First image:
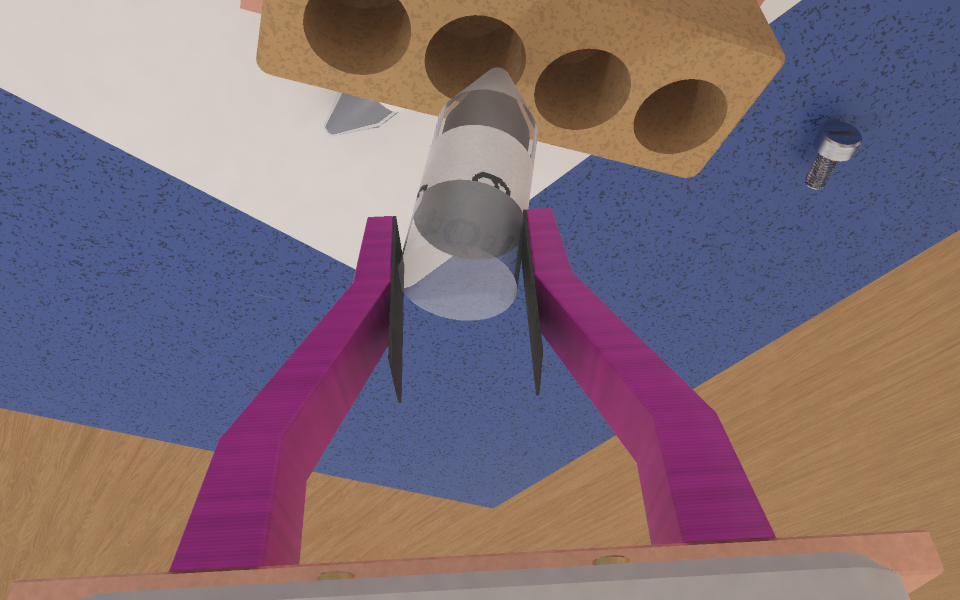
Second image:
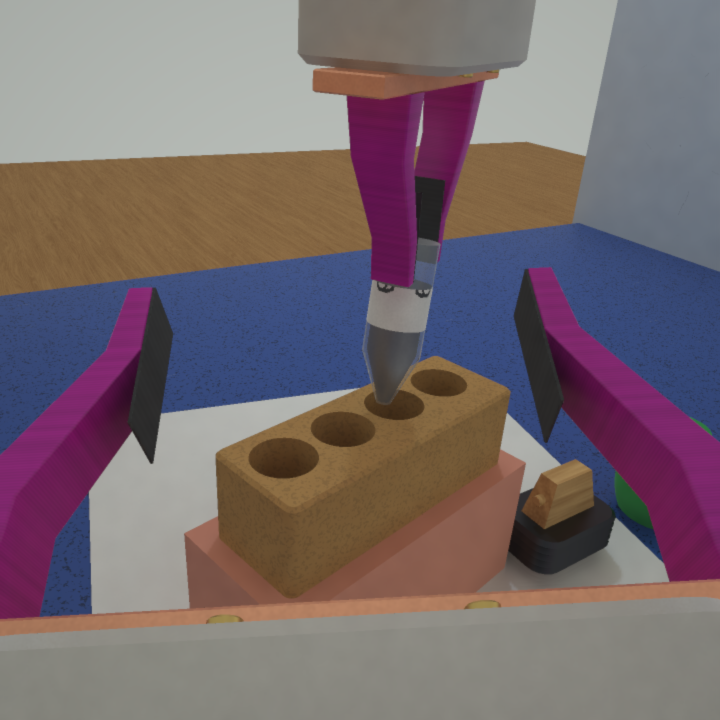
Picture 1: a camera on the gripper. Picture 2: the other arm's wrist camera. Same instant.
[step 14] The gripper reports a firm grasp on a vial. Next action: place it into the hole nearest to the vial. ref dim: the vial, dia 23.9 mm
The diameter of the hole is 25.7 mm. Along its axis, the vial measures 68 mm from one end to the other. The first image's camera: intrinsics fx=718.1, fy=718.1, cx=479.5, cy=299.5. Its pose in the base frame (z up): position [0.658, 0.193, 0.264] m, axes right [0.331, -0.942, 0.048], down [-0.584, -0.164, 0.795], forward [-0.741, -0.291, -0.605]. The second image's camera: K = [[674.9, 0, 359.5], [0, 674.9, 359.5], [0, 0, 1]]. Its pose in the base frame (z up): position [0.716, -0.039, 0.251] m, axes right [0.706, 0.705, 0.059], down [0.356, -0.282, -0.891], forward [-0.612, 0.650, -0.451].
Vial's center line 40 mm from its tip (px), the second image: [398, 309]
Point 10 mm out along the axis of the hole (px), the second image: [396, 383]
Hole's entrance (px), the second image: [394, 403]

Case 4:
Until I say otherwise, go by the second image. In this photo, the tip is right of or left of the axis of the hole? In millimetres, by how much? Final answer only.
Left, 4.7 mm

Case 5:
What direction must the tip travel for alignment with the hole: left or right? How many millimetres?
Right, 4.7 mm
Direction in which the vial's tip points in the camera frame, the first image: [0.13, -0.79, 0.60]

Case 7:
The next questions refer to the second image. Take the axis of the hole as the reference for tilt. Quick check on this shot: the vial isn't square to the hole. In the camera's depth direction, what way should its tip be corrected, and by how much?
Away from the camera, 10°

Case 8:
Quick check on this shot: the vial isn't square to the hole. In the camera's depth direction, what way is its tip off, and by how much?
Toward the camera, 10°

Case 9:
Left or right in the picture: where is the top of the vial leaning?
Right

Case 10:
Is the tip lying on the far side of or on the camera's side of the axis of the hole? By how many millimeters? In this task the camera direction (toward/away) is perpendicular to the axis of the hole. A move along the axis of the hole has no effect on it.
Camera's side, 4.2 mm

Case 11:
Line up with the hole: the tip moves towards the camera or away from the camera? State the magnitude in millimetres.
Away, 4.2 mm
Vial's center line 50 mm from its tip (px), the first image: [469, 218]
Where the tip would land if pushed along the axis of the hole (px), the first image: [497, 71]
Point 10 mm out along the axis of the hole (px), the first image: [477, 86]
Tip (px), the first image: [498, 77]
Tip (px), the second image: [383, 402]
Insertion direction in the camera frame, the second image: [-0.06, 0.89, 0.45]
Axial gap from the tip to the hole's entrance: 2.8 mm
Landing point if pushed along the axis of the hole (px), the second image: [382, 407]
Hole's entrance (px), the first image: [475, 61]

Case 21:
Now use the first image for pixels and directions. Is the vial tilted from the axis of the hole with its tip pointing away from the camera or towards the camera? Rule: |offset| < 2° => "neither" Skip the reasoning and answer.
neither
